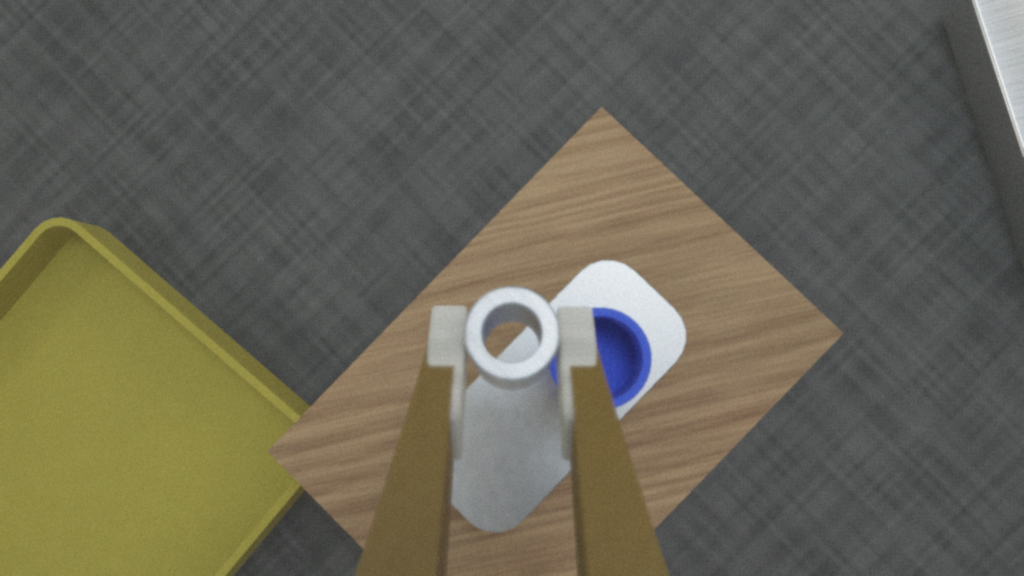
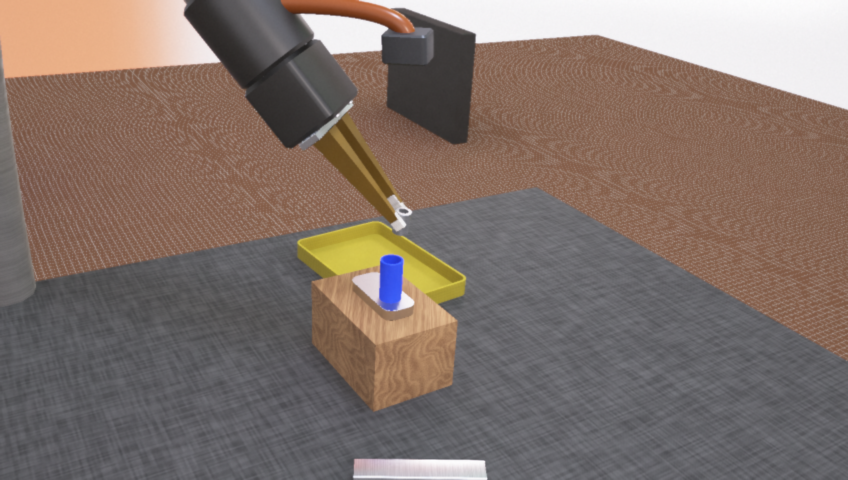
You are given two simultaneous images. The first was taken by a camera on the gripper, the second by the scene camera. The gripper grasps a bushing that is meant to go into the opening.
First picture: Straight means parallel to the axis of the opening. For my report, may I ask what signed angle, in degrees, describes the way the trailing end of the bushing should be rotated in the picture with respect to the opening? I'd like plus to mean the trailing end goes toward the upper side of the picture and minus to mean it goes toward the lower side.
-7°

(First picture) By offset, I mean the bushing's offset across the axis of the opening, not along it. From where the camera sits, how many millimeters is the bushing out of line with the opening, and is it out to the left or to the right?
16.0 mm, to the left

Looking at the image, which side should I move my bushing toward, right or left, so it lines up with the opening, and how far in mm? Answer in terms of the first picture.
Right, 16.0 mm

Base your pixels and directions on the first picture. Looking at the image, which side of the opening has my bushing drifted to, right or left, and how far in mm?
Left, 16.0 mm

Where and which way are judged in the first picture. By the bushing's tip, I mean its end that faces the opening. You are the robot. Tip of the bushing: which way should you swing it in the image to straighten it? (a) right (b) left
a

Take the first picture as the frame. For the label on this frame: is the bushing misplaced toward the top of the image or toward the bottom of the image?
Top

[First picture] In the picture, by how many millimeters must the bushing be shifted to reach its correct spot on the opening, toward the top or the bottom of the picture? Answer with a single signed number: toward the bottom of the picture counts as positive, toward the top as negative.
+2.1 mm

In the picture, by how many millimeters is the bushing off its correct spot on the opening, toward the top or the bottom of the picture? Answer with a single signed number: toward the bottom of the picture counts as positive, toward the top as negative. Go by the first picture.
-2.1 mm
